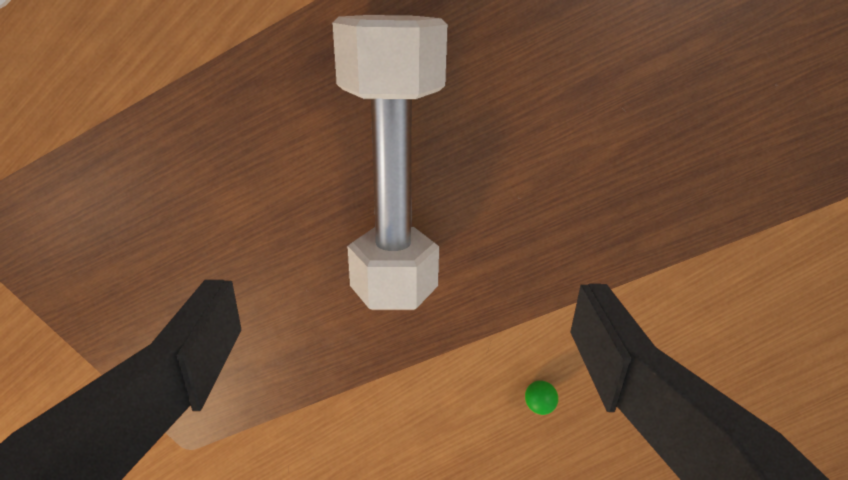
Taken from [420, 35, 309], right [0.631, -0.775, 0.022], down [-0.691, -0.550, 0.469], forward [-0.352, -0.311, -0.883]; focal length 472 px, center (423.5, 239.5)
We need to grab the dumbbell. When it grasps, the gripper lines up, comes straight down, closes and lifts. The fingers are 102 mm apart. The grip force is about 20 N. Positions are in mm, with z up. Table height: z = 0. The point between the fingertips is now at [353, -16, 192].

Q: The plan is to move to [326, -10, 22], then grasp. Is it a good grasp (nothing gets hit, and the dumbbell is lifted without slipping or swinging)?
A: Yes

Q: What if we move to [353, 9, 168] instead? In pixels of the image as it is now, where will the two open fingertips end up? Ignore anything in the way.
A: [192, 221] and [500, 226]

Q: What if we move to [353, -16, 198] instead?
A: [231, 316] and [580, 319]

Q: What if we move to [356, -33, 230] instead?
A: [253, 427] and [675, 427]
